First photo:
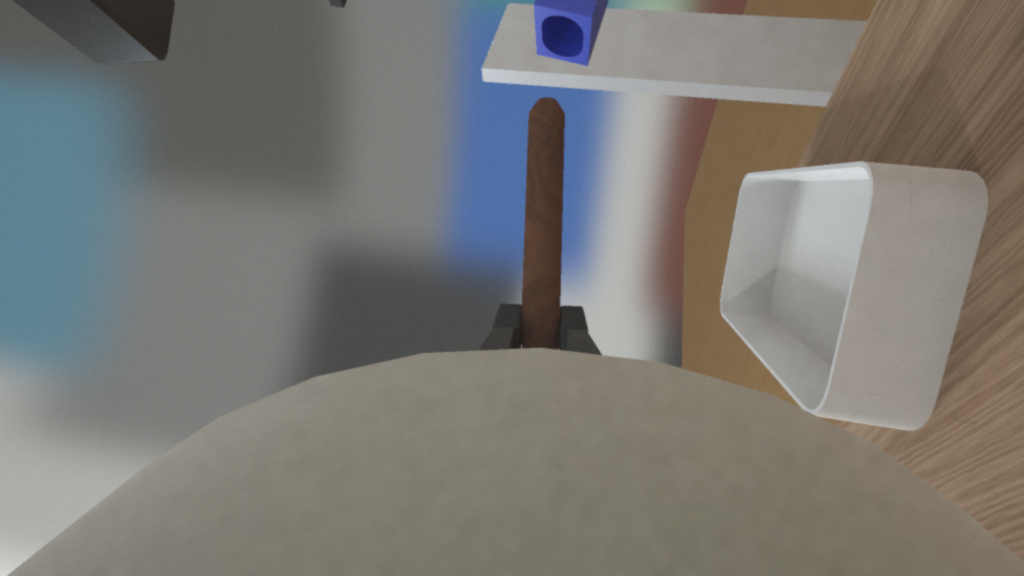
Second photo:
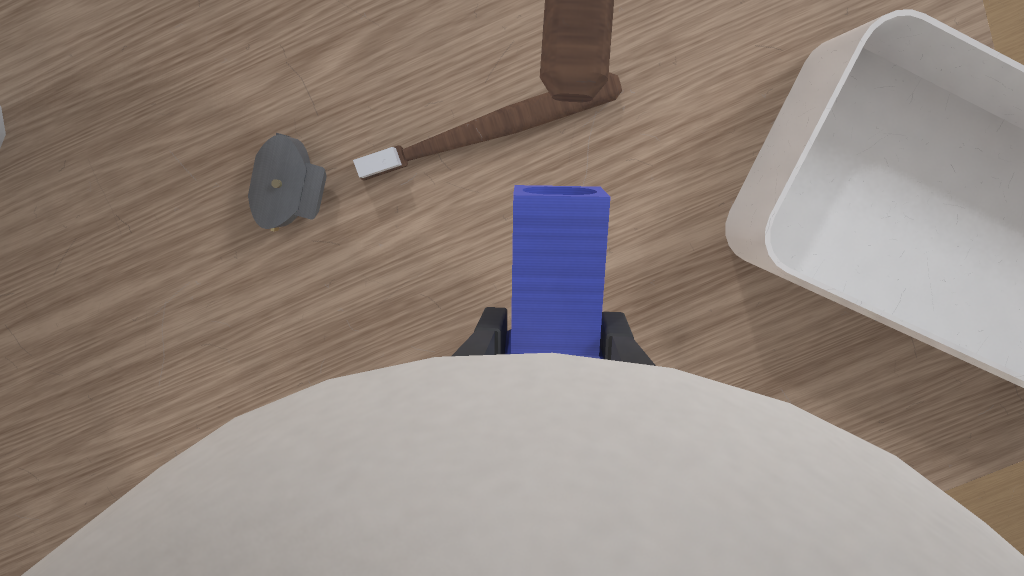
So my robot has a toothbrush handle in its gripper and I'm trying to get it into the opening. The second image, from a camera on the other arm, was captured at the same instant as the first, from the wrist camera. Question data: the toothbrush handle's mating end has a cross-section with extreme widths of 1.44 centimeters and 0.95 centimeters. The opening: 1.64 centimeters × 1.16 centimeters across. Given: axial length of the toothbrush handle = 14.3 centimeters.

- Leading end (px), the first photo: (546, 105)
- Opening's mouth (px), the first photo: (562, 37)
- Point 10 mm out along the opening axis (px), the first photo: (551, 69)
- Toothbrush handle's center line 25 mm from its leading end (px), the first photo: (544, 195)
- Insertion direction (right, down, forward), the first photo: [0.30, -0.94, 0.17]
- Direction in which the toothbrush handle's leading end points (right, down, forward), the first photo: [0.04, -0.99, 0.16]
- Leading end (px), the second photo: (572, 98)
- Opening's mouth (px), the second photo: (559, 190)
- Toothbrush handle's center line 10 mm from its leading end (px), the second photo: (575, 49)
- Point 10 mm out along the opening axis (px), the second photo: (561, 143)
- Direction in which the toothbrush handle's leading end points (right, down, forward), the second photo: [-0.07, 1.00, 0.06]
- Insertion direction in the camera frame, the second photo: [-0.01, 0.95, 0.32]
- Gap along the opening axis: 19 mm
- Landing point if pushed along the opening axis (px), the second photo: (568, 189)
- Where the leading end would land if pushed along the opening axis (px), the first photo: (567, 43)
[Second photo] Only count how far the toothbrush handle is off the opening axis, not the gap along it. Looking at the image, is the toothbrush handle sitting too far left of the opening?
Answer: No
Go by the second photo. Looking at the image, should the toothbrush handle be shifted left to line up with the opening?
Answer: Yes
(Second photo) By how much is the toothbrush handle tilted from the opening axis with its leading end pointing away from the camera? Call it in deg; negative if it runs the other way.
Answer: -15
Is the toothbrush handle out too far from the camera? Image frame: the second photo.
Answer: Yes
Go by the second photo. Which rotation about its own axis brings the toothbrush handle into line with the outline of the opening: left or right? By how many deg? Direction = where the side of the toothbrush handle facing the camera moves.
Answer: 2° right
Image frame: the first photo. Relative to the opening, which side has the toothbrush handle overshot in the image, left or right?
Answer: Right
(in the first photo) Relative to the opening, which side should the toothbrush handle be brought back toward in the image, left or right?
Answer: Left
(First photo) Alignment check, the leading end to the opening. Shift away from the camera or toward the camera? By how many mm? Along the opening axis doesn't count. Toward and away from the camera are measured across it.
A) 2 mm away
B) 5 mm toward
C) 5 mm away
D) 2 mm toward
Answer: D
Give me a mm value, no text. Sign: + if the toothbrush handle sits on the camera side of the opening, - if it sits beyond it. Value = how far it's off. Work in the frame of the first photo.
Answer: -2
